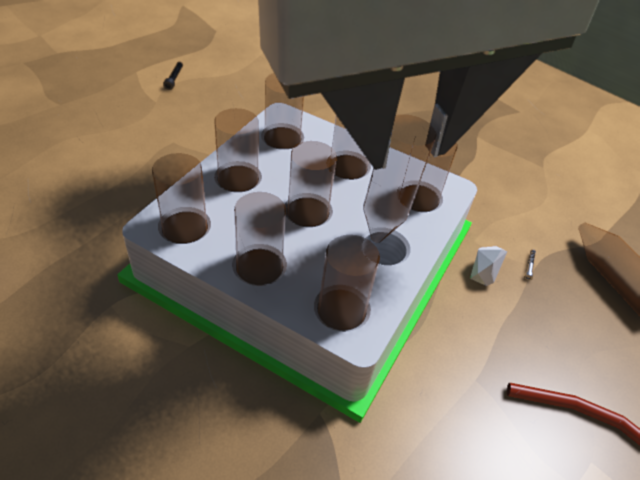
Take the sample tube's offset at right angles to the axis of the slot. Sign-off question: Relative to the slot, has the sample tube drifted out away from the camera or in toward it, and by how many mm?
Out away from the camera, 1.7 mm
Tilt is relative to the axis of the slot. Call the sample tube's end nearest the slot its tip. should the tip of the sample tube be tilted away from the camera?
yes
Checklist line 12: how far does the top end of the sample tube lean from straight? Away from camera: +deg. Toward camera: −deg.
2.3°
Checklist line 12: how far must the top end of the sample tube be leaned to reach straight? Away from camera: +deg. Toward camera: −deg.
-2.3°
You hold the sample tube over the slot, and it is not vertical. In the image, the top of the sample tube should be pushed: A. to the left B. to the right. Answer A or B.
A
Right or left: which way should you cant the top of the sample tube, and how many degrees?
Left, 2.7 degrees
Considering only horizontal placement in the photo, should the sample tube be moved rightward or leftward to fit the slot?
It should be moved rightward.
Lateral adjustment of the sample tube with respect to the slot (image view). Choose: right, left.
Right
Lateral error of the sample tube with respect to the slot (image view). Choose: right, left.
Left
